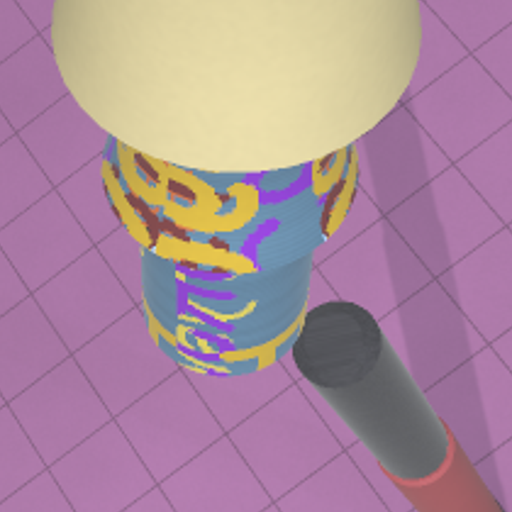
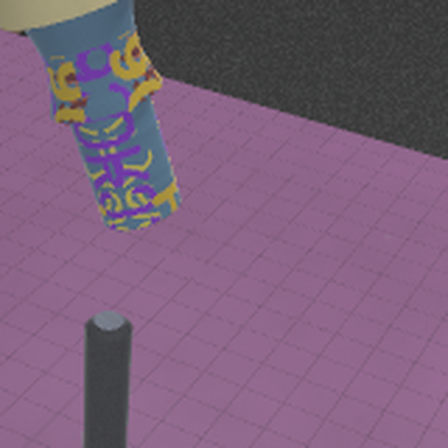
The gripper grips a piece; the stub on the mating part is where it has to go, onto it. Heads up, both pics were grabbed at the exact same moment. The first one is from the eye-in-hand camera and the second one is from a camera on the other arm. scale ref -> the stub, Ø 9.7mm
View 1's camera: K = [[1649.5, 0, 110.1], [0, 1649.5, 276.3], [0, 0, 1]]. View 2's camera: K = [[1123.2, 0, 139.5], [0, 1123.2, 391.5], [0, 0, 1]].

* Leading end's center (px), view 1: [224, 306]
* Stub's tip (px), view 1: [333, 339]
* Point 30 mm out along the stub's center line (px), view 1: [264, 249]
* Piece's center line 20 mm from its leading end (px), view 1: [229, 179]
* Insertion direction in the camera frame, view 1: [0.33, 0.31, 0.89]
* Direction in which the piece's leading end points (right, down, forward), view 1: [0.04, 0.53, 0.85]
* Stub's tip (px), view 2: [108, 320]
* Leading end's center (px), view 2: [142, 211]
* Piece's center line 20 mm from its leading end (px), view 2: [109, 109]
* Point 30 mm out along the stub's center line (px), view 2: [112, 189]
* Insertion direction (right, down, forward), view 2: [-0.04, 0.76, 0.65]
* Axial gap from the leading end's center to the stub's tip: 2.70 cm
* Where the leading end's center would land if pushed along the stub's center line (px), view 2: [136, 328]
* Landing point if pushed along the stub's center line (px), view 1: [291, 379]
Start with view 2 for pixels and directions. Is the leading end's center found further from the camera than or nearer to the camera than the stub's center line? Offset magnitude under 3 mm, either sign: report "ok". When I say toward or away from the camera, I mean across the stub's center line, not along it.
ok
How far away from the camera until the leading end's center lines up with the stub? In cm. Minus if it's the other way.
0.23
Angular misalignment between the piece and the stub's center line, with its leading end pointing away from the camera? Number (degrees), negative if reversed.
-9
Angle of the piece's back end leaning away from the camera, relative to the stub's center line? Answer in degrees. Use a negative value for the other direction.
9
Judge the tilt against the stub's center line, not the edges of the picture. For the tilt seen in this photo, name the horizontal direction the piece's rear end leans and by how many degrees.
Left, 19°
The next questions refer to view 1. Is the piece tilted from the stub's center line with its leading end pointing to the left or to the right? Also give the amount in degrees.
16° left
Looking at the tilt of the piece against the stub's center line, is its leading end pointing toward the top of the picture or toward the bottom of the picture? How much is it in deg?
13° down
